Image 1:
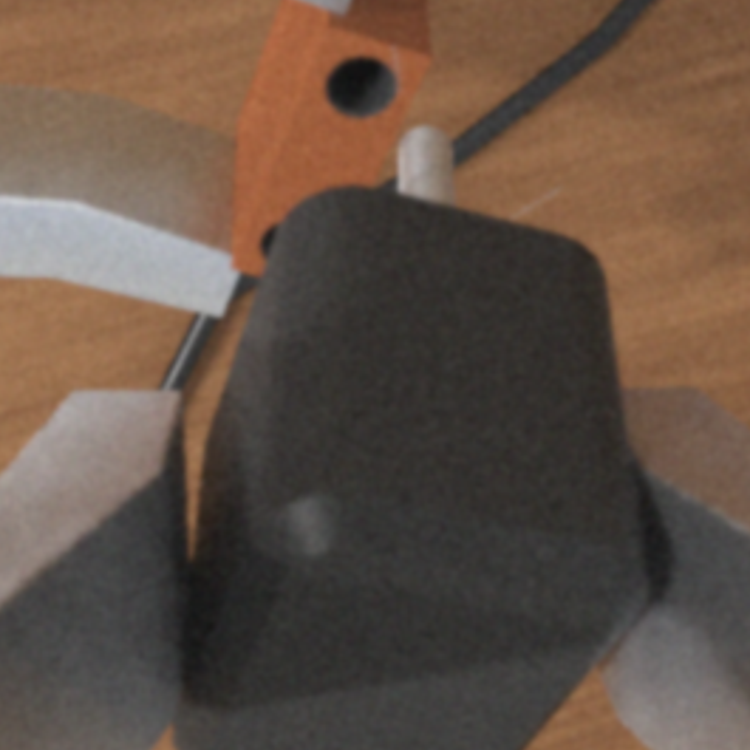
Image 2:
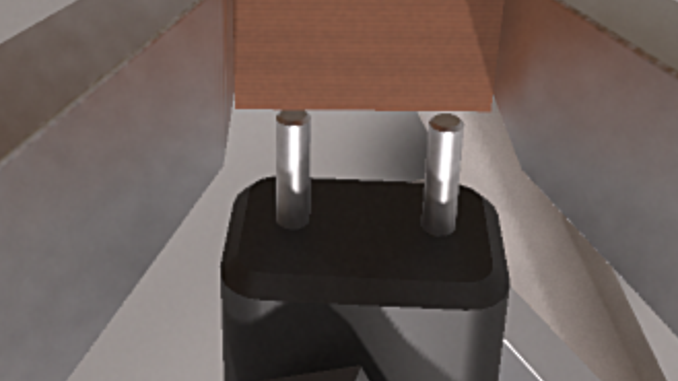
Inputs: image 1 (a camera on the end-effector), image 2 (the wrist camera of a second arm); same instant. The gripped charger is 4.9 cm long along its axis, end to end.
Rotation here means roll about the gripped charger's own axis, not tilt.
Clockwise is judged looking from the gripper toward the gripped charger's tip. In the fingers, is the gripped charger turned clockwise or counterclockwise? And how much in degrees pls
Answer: clockwise, 16°
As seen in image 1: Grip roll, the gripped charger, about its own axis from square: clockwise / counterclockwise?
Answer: clockwise
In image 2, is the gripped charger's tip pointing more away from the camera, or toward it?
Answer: toward
